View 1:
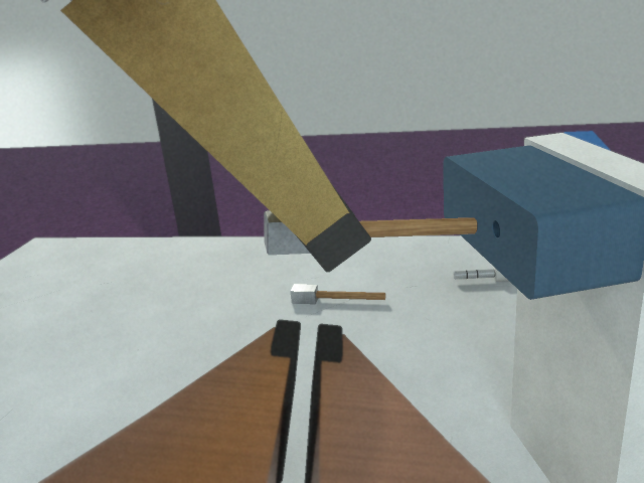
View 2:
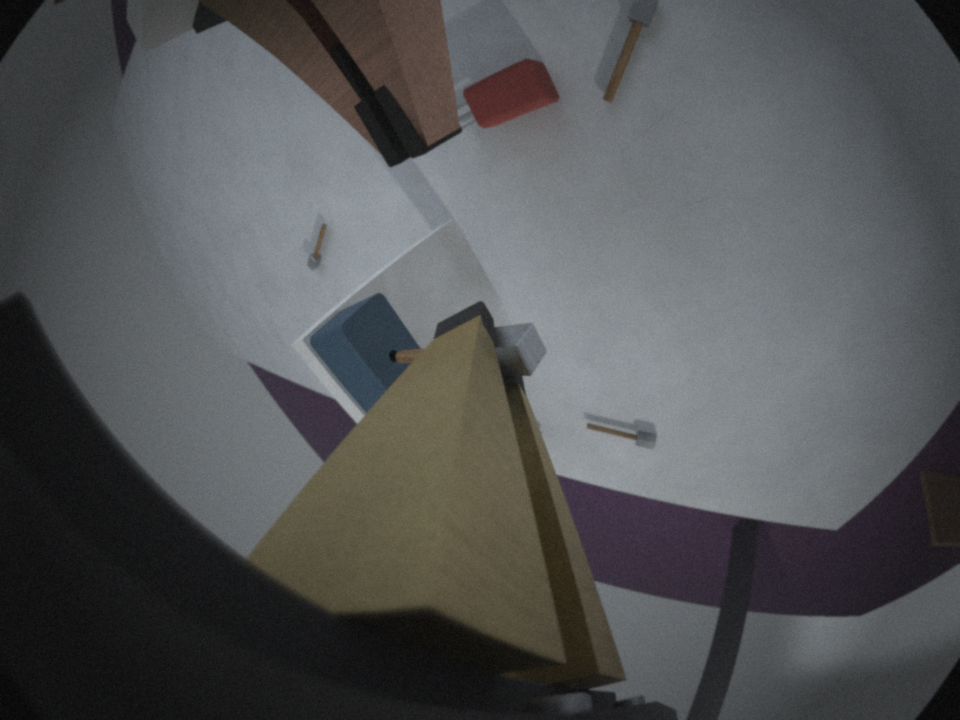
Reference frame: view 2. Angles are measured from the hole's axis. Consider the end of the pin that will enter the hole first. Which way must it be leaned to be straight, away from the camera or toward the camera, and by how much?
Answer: Toward the camera, 5.9°
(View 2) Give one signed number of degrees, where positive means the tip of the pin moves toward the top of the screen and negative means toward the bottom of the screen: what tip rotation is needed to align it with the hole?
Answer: -3.7
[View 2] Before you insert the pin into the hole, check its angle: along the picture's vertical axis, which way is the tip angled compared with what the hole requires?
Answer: Up
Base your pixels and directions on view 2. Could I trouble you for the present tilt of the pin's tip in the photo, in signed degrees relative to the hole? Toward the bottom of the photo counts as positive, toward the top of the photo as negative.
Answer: -3.7°
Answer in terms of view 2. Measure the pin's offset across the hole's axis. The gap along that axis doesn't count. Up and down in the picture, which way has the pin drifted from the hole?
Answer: Down
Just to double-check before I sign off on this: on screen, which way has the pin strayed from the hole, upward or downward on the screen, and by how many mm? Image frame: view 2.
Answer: Downward, 1.0 mm
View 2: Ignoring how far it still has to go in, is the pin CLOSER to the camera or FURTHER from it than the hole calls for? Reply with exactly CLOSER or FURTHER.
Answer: CLOSER
